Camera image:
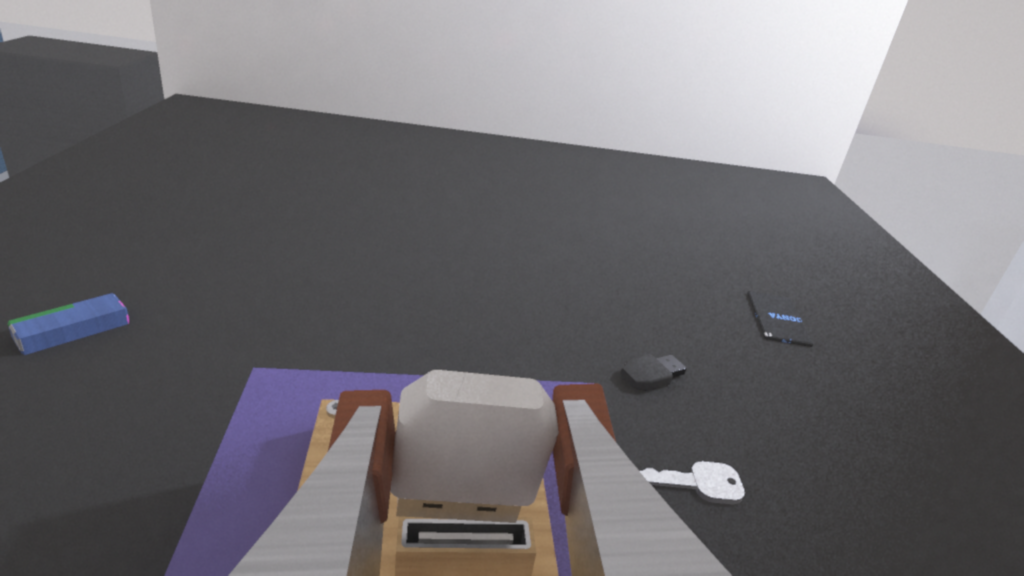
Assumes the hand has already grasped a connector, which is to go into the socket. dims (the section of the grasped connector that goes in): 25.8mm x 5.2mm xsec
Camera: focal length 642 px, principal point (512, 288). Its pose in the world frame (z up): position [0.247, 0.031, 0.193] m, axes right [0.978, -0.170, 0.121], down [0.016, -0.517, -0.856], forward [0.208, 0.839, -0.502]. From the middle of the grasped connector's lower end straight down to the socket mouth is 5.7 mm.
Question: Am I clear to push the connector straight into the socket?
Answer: Not yet. Swing the connector's tail end 4° to the left and 5° away from the viewer, pivoting on its lower end. Shift the connector 2.8 mm to the right and 1.4 mm toward the viewer. Then slide it straight in.

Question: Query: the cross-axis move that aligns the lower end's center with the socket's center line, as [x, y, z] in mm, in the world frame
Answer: [2.4, -1.9, 0.0]

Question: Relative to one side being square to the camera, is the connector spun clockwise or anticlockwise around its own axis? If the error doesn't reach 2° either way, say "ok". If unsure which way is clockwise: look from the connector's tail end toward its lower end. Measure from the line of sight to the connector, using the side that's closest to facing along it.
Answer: Anticlockwise

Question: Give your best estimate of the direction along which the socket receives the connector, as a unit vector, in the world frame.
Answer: [0.00, 0.00, -1.00]

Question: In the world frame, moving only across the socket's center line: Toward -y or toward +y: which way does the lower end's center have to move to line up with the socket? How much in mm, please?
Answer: -y, 1.9 mm

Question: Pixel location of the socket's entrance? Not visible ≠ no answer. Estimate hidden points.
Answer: (466, 533)

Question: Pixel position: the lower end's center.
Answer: (456, 509)

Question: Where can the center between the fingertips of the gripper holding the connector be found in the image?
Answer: (473, 412)

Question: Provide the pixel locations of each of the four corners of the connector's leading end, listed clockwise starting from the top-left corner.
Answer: (397, 495), (514, 502), (515, 523), (395, 516)

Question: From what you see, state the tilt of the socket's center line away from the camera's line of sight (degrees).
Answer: 39°

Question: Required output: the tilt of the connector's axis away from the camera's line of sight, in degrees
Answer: 35°

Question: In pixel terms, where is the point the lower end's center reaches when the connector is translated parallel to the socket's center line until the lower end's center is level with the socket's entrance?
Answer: (454, 527)

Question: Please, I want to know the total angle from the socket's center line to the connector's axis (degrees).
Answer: 7°
